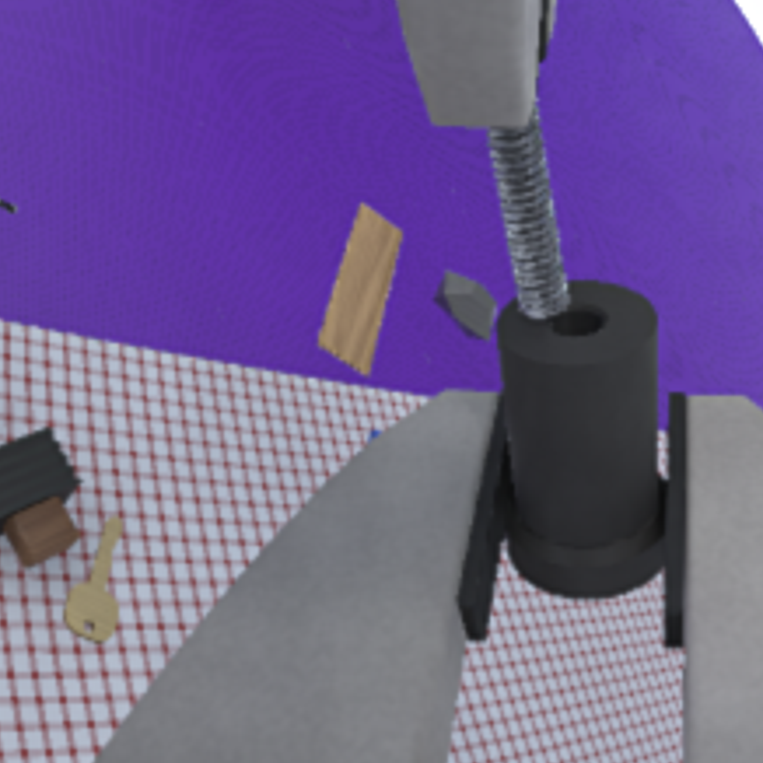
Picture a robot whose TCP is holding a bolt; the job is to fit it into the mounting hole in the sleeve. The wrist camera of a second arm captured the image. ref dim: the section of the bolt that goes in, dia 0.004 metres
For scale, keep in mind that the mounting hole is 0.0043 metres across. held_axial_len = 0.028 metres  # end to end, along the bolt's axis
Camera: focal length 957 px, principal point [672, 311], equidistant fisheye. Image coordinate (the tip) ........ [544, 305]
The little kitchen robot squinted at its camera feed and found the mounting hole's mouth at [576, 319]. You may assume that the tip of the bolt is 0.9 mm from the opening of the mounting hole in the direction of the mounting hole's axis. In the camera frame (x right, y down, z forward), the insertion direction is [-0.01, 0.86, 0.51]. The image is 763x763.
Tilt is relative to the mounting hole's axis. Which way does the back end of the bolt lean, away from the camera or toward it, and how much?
Toward the camera, 3 degrees.
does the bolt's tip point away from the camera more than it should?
yes
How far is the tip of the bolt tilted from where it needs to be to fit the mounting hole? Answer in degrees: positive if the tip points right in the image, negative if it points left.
+5°
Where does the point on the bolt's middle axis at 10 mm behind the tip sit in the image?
[524, 193]
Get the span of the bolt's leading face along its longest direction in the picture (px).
49
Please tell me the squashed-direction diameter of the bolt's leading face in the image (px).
26
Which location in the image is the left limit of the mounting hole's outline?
[549, 321]
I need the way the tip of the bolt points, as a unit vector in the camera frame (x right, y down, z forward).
[0.08, 0.82, 0.57]
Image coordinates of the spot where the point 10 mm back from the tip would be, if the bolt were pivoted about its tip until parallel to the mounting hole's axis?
[537, 189]
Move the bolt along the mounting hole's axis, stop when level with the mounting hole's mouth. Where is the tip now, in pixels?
[545, 315]
